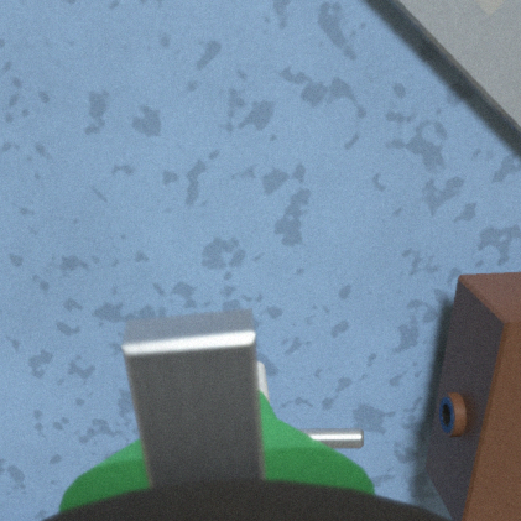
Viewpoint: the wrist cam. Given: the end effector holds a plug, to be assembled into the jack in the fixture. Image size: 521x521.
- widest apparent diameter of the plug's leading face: 15 px
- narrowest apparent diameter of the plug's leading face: 1 px

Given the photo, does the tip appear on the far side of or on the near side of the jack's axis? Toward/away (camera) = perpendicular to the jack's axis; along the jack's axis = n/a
near side

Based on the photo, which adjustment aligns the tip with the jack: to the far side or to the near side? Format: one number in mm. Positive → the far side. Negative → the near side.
2.1

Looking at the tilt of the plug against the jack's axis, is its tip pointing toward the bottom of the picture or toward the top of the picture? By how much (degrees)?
2° down

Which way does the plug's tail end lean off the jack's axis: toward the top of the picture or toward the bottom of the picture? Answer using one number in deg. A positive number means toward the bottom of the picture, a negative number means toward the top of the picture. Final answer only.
-2
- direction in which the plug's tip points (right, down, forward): [0.98, -0.02, -0.19]
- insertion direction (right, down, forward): [1.00, -0.05, 0.01]
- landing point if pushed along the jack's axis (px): (451, 434)
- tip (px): (363, 438)
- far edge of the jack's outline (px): (442, 415)

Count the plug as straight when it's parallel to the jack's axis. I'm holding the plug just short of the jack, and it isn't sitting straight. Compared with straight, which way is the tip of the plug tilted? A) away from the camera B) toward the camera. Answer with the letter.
B

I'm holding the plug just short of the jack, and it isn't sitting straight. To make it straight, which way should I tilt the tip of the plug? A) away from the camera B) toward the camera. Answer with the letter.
A
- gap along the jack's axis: 17.0 mm

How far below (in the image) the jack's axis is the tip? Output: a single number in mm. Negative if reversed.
3.7

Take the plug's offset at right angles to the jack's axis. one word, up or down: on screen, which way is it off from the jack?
down
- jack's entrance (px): (446, 415)
